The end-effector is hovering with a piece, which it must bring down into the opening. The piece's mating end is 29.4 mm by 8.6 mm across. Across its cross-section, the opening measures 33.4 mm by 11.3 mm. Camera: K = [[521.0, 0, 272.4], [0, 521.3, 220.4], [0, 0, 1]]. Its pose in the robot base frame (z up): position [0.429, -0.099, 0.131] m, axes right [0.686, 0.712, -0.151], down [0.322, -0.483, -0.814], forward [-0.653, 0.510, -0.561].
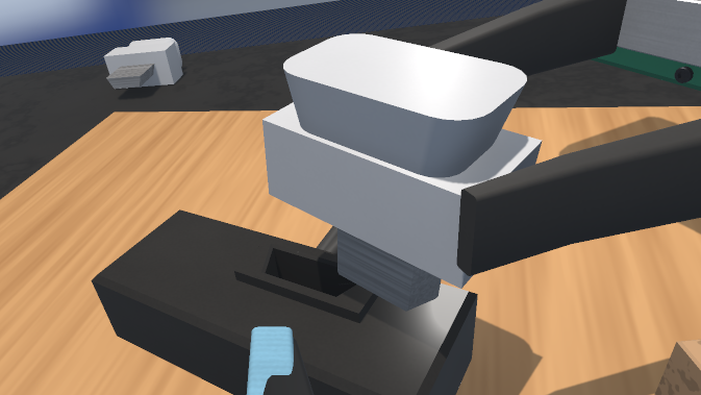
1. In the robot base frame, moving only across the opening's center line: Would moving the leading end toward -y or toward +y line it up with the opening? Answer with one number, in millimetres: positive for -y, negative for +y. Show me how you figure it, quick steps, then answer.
Move to the right ≈ -19.4 mm, along [0.72, 0.69, 0.00]
Move away from the viewer ≈ 10.0 mm, along [-0.69, 0.72, 0.00]
y: -19.4 × 0.69 + 10.0 × 0.72 = -6.2 mm
So: 6.2
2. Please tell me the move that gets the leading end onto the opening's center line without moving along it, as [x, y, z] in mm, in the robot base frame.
[-21.0, -6.1, 0.0]
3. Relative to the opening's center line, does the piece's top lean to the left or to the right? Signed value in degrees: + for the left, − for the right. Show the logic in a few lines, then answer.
Leading end at [380, 283]
50 mm back along its center line: [393, 115]
If it were straight, that would be at [371, 111]
The difference has a component of 20.2 px to the right
At about 4.77 px/mm, that's 20.2 / 4.77 = 4.2 mm
Its top leans asin(4.2 / 50) = 5° that way, so its leading end points to the left
So: -5
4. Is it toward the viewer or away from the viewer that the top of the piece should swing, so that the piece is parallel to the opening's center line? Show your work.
Leading end at [380, 283]
50 mm back along its center line: [393, 115]
If it were straight, that would be at [371, 111]
The difference has a component of 6.1 px toward the viewer
At about 1.98 px/mm, that's 6.1 / 1.98 = 3.1 mm
Its top leans asin(3.1 / 50) = 4° that way, so its leading end points away from the viewer
So: Away
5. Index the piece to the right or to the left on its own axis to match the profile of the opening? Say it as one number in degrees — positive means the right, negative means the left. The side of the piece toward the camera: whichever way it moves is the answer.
9
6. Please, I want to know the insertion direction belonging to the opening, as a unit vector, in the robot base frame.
[0.00, 0.00, -1.00]
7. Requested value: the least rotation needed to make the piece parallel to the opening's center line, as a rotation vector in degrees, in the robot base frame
[1, -6, 0]
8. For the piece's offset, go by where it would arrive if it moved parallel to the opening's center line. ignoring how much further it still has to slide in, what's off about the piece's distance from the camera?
it's too close
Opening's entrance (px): [308, 270]
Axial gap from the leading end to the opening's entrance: 1.6 mm
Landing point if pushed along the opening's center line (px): [380, 288]
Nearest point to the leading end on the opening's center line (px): [308, 266]
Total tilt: 6 deg
